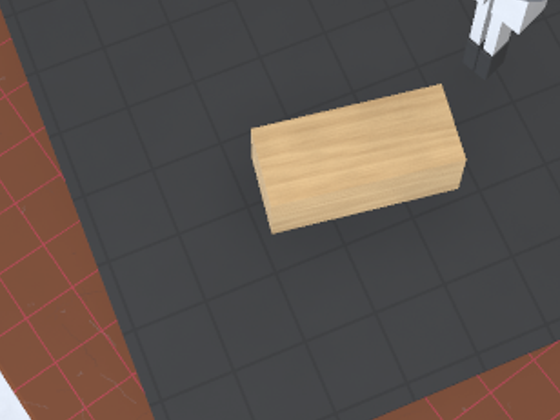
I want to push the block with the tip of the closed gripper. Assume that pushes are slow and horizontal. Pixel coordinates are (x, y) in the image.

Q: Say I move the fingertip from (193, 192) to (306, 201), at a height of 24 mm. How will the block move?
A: It slides, and turns counterclockwise by about 15° (seen from above).
